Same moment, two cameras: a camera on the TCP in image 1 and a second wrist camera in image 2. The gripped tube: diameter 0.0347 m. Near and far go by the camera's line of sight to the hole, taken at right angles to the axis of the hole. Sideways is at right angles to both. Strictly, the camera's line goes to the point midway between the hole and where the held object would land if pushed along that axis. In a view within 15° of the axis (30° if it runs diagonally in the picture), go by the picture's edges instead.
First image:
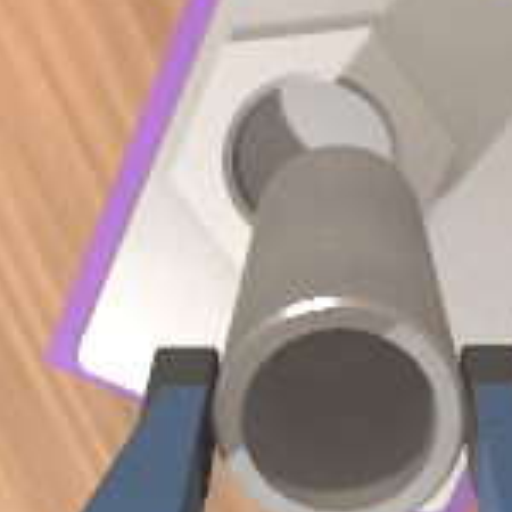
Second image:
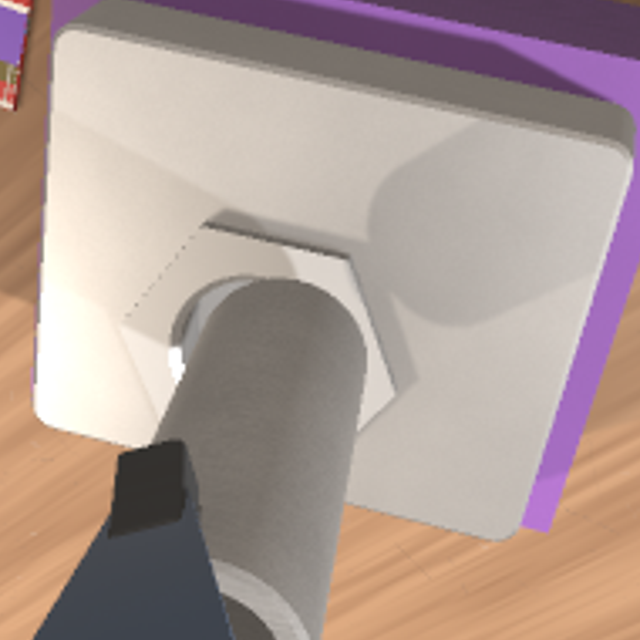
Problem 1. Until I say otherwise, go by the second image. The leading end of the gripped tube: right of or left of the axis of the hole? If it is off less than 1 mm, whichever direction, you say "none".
right

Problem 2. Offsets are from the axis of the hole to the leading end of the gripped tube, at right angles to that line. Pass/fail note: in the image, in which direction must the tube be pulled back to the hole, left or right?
Left

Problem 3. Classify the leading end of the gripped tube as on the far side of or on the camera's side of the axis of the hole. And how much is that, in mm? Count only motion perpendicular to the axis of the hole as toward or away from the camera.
camera's side, 12.5 mm

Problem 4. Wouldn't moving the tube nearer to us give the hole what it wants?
No

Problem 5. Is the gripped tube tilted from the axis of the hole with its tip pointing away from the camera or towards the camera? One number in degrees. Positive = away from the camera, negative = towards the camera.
5

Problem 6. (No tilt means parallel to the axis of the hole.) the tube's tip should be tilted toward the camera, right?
yes

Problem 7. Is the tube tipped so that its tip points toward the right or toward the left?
Its tip points toward the left.

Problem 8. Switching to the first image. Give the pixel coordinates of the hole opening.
[311, 162]

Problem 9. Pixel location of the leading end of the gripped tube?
[339, 227]

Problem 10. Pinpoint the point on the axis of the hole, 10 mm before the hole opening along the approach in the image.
[309, 166]

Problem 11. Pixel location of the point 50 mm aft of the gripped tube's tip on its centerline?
[339, 296]

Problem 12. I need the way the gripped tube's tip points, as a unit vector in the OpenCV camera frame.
[-0.02, -0.33, 0.95]

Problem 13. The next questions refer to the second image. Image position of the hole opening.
[255, 360]

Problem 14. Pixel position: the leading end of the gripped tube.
[282, 360]

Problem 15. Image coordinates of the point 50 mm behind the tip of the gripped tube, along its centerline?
[247, 472]

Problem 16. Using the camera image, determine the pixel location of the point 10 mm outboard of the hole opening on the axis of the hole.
[244, 380]

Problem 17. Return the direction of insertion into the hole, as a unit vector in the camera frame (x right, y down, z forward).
[0.25, -0.56, 0.79]

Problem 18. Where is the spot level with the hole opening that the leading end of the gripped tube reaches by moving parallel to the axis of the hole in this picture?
[300, 325]

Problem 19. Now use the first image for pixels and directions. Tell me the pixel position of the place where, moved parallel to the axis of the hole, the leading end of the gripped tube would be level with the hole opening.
[341, 217]
